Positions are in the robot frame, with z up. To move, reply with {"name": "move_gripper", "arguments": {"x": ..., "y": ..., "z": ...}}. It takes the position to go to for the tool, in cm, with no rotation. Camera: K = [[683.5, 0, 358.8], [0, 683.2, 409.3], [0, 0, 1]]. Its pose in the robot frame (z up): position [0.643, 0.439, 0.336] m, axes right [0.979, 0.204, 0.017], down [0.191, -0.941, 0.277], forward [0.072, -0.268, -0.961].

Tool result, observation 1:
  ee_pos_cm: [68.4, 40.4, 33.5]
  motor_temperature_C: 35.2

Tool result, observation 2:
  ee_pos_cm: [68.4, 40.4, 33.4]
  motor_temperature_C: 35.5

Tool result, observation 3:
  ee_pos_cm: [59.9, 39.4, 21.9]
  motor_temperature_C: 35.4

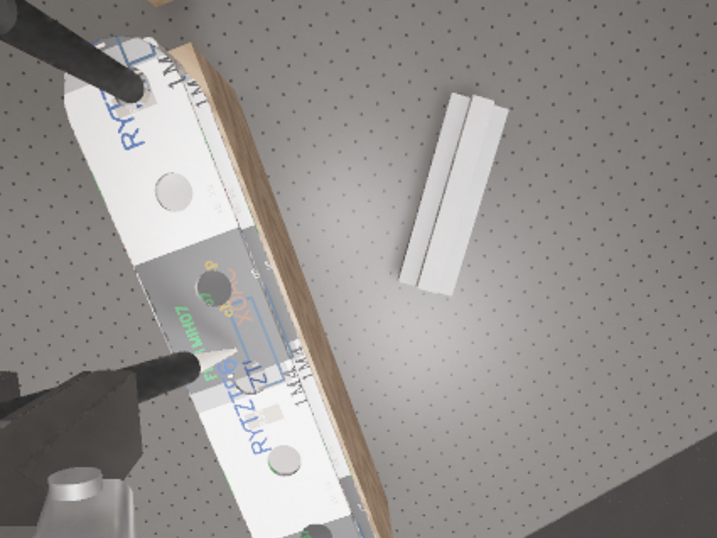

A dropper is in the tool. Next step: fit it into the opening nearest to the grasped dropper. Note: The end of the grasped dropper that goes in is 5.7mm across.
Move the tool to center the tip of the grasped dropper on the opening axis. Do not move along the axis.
{"name": "move_gripper", "arguments": {"x": 60.4, "y": 38.5, "z": 21.9}}
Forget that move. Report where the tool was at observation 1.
[68.4, 40.4, 33.5]
